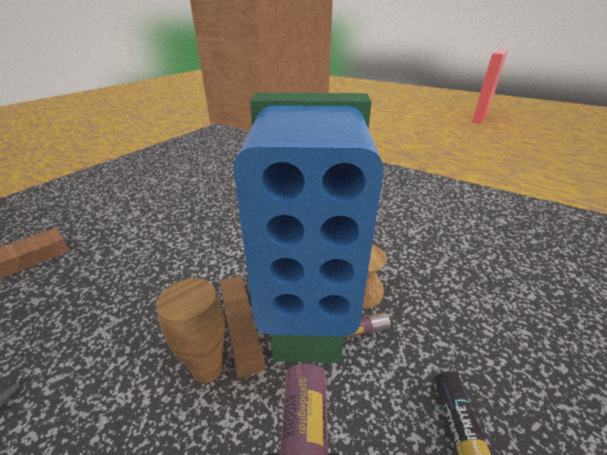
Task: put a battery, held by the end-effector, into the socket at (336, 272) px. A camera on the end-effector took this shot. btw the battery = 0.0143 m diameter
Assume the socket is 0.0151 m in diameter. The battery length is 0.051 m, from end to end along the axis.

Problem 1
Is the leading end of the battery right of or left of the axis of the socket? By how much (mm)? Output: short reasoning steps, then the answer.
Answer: Tip at x=306, y=374, socket at x=336, y=272
Gap along the axis ≈ 35.8 mm
Pushed straight in, it lands at x=308, y=299
Its miss has a component of 28.9 px left
Scale that way ≈ 2.29 px/mm
Offset = 28.9 / 2.29 = 12.6 mm
So: left, 12.6 mm

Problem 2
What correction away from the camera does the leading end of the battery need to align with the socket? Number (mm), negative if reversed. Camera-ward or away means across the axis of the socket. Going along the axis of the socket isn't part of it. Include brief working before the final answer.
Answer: Tip at x=306, y=374, socket at x=336, y=272
Gap along the axis ≈ 35.8 mm
Pushed straight in, it lands at x=308, y=299
Its miss has a component of 26.3 px farther from the camera
Scale that way ≈ 1.64 px/mm
Offset = 26.3 / 1.64 = 16.0 mm
So: -16.0
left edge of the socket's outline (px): x=318, y=272
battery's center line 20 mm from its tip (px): x=304, y=435
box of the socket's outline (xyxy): [318, 259, 354, 285]
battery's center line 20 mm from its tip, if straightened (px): x=304, y=435
